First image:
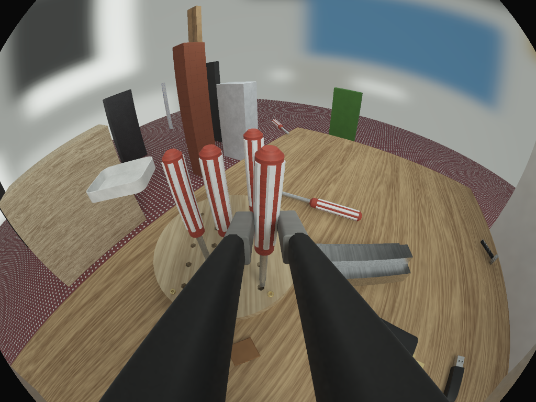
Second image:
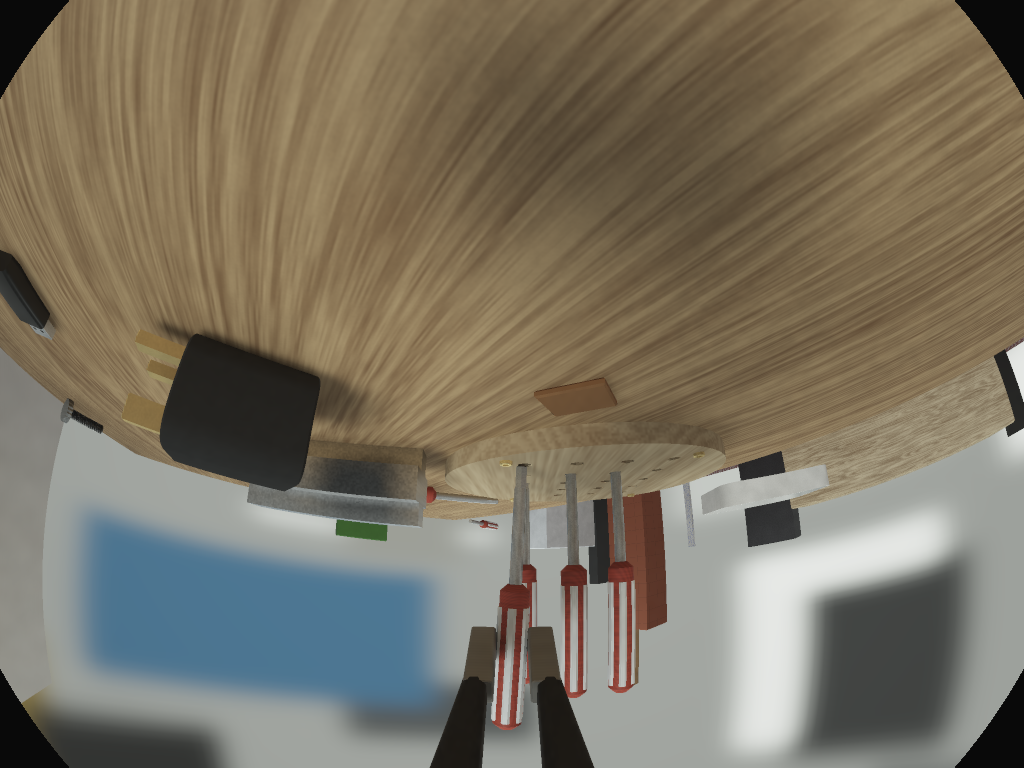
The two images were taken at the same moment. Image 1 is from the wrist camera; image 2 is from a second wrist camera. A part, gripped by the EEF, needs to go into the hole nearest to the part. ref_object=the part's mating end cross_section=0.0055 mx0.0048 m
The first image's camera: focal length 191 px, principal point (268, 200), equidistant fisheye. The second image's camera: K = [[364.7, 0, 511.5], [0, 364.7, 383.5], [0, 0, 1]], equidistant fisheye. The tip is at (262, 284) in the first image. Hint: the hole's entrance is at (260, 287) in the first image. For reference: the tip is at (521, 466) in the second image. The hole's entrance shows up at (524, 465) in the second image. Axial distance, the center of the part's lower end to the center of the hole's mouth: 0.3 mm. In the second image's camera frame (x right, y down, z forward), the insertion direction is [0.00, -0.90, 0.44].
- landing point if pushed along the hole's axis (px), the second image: (521, 466)
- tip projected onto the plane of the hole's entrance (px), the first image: (262, 284)
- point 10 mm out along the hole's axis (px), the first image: (260, 282)
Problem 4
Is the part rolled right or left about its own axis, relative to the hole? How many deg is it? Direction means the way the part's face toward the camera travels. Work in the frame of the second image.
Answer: Can't tell exactly from this view: probably between 18 deg left and 20 deg right. I'd look again from closer, or from another side.
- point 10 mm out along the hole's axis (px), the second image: (524, 487)
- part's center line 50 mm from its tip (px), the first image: (264, 252)
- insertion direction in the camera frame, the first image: [0.01, 0.77, 0.64]
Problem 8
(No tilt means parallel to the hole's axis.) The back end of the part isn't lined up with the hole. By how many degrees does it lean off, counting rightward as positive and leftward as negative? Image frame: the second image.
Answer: -3°
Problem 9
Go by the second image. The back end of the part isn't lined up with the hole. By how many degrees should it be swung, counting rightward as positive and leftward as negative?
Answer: +3°
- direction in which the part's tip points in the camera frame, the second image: [0.05, -0.90, 0.43]
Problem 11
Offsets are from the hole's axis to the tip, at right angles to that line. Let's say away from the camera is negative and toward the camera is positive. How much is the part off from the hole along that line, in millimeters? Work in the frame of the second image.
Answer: -2 mm
